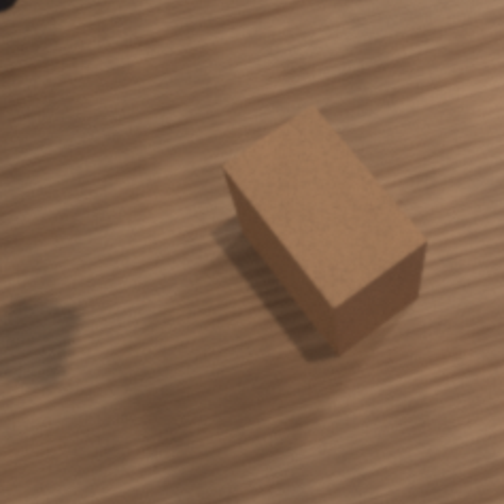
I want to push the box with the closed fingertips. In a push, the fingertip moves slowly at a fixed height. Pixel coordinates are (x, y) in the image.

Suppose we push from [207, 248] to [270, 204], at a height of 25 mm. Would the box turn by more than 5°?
Yes
